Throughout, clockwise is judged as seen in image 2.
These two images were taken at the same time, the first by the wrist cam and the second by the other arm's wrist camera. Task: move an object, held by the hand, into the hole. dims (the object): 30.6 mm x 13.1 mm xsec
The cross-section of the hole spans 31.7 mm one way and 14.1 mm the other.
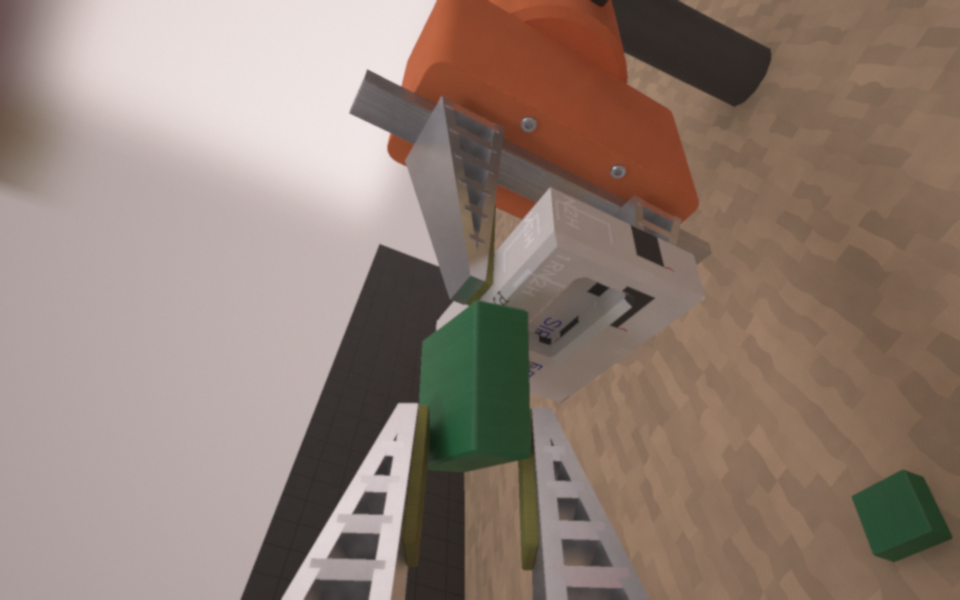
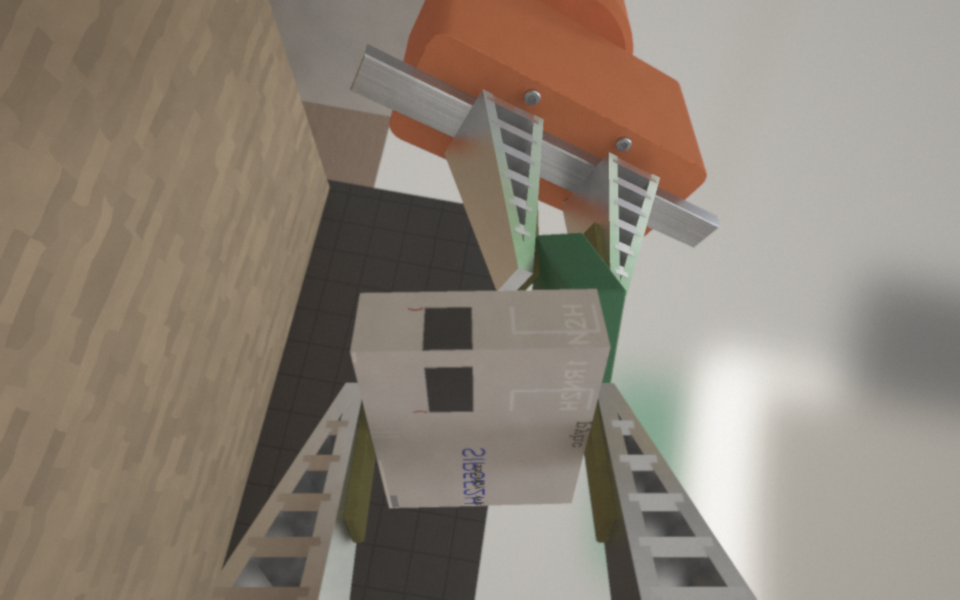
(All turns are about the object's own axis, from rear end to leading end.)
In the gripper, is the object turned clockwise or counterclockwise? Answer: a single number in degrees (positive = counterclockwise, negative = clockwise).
26
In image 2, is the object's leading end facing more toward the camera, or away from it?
Toward
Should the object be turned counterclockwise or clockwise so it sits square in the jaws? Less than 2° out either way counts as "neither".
Clockwise
